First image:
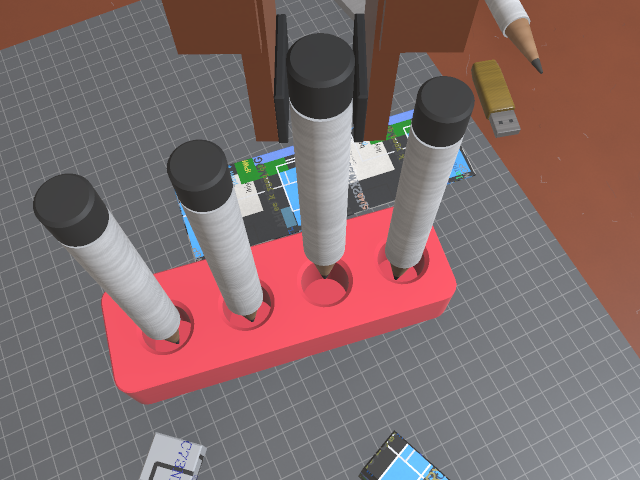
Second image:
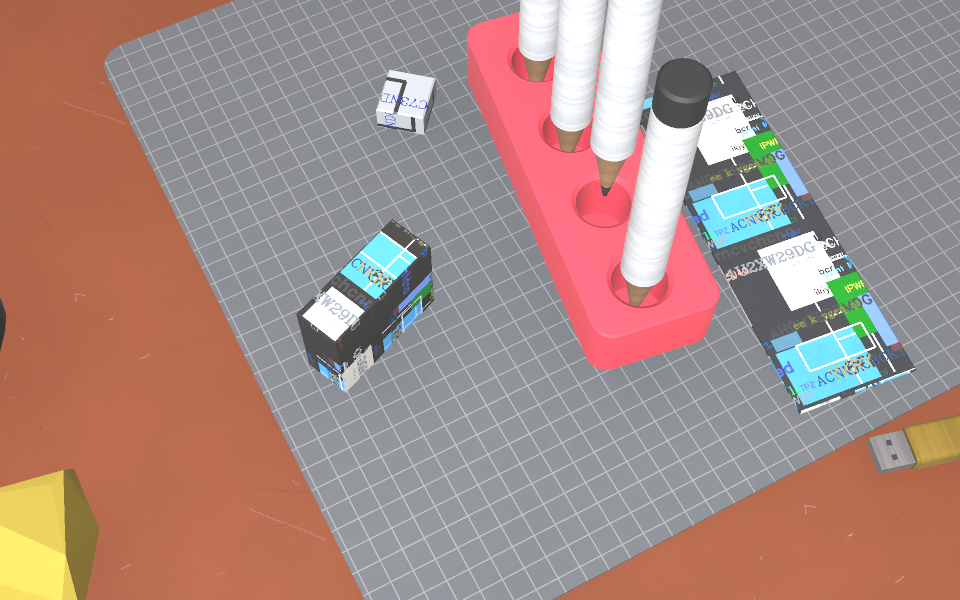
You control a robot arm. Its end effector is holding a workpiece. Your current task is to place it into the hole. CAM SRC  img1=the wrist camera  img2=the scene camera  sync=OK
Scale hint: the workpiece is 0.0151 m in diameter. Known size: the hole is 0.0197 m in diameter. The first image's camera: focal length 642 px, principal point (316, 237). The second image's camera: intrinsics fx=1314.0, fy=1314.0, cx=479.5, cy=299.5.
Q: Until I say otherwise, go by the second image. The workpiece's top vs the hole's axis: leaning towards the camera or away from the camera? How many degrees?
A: 0 degrees
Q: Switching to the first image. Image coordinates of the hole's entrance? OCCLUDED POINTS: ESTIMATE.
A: (324, 280)
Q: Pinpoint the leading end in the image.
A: (324, 277)
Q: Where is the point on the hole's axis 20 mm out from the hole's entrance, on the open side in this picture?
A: (324, 262)
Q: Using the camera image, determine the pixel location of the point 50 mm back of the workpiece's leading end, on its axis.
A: (323, 224)
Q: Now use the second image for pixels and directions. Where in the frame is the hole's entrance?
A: (604, 200)
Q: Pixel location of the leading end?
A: (604, 194)
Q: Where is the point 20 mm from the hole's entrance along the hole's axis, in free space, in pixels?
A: (609, 168)
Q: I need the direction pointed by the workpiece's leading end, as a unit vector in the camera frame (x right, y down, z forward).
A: [0.00, 0.48, 0.88]
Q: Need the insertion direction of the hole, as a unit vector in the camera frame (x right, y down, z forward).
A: [0.00, 0.47, 0.88]
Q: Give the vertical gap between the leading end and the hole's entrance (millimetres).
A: 3.4 mm
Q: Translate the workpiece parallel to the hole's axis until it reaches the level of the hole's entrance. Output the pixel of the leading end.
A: (603, 200)
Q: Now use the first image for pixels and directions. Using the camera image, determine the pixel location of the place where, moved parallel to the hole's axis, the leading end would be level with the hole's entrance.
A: (324, 280)
